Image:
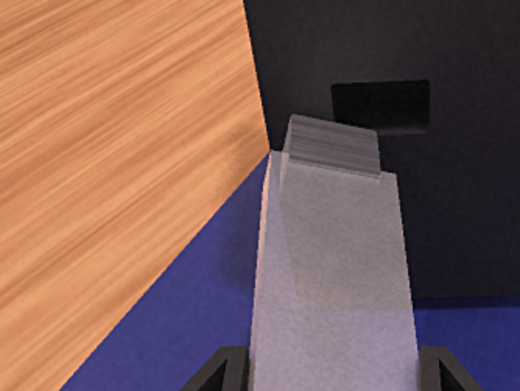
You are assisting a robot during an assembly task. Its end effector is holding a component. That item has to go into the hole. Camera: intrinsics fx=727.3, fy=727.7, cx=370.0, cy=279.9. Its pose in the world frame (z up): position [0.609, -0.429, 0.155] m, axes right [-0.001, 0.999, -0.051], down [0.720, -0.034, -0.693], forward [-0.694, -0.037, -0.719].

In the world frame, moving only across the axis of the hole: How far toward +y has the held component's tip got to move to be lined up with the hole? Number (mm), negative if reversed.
12.2
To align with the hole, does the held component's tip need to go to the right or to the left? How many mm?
right, 11.5 mm
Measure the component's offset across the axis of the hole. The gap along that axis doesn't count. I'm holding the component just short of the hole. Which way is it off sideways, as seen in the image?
Left.
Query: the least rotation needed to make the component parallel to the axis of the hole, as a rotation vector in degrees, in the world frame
[0, 0, -3]
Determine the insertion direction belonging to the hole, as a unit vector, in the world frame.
[-1.00, 0.00, 0.00]
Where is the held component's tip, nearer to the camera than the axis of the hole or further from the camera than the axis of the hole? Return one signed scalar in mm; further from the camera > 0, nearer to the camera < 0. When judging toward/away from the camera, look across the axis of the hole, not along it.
8.7
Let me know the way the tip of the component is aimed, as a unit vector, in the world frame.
[-1.00, -0.05, 0.00]
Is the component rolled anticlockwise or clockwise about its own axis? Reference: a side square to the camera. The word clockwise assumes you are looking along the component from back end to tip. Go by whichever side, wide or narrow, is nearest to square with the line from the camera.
clockwise
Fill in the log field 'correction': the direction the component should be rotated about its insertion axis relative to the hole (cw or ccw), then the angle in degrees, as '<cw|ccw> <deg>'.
ccw 18
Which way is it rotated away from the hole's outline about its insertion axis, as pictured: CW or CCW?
CW
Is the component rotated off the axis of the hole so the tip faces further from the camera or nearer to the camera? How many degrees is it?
0°
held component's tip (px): (328,142)
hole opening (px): (381,109)
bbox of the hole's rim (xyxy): [330, 79, 430, 137]
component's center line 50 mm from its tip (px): (331,308)
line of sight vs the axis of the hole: 33°
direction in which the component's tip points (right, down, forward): [-0.05, -0.72, 0.70]
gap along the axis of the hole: 0.7 mm
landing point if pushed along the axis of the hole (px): (328,140)
